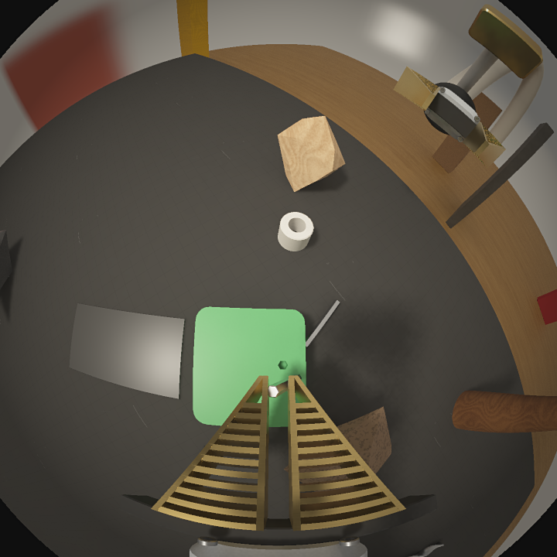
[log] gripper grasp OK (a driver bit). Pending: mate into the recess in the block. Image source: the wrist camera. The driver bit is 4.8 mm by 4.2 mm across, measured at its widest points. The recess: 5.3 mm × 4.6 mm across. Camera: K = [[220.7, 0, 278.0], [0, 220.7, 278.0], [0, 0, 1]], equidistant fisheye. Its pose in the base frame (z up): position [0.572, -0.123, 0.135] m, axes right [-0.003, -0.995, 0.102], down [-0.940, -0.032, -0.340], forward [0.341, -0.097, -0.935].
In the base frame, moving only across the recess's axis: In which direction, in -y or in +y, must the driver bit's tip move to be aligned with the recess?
+y
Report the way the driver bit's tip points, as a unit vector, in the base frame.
[0.03, -0.40, -0.91]
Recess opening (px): [282, 365]
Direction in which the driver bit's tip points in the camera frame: [0.31, 0.30, 0.90]
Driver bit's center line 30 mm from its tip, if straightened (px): [312, 385]
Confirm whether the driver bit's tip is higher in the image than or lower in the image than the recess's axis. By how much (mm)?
Lower, 6.5 mm
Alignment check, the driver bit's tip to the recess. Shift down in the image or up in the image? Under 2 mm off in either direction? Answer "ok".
Up
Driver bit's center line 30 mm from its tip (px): [278, 388]
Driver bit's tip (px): [297, 378]
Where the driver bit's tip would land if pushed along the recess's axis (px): [295, 377]
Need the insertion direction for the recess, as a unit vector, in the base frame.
[0.00, 0.00, -1.00]
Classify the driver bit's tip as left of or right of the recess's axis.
Right
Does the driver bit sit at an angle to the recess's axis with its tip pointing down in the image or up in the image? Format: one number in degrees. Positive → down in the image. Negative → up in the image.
-2
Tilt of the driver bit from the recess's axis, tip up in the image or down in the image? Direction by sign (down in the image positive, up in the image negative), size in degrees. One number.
-2
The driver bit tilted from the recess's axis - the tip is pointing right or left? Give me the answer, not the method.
Right
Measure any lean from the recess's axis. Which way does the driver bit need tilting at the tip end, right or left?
Left
